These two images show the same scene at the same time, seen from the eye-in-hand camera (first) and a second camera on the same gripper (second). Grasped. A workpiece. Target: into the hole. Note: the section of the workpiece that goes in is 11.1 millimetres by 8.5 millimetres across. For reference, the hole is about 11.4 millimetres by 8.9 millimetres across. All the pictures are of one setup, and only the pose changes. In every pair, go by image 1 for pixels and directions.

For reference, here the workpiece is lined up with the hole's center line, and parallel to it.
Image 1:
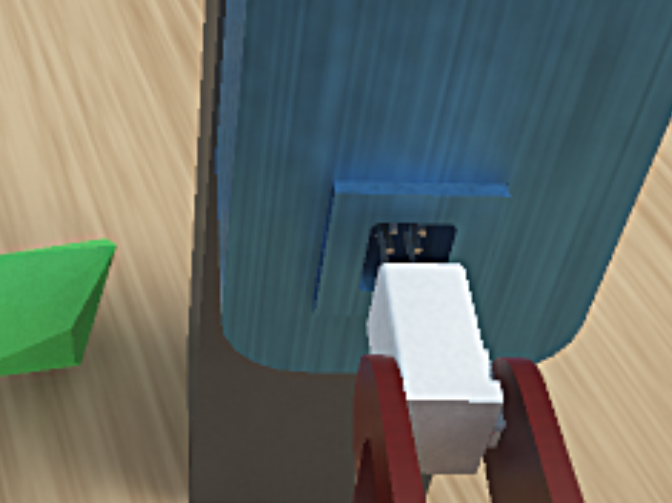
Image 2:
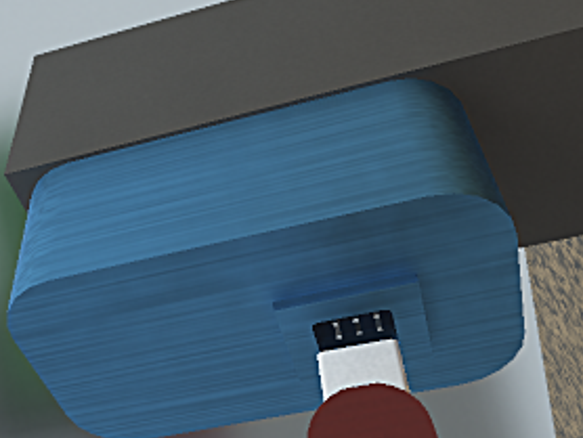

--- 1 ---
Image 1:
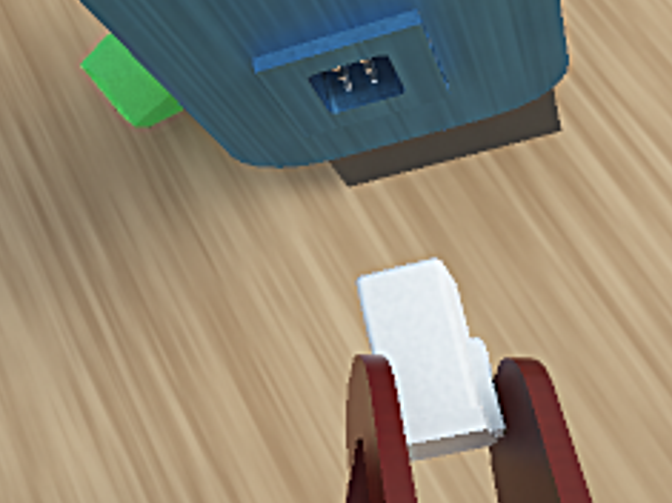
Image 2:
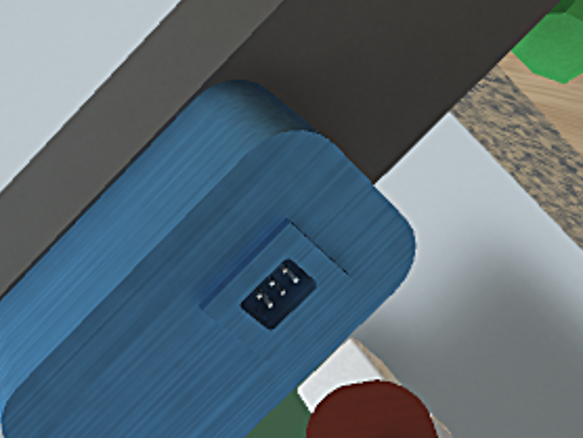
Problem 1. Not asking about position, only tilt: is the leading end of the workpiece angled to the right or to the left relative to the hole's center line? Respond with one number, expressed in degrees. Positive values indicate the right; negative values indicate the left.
0
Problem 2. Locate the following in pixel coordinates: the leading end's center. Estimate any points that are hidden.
(406, 279)
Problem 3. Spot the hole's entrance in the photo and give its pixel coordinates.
(357, 85)
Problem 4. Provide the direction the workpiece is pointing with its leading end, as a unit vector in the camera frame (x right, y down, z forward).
[-0.14, -0.87, 0.47]
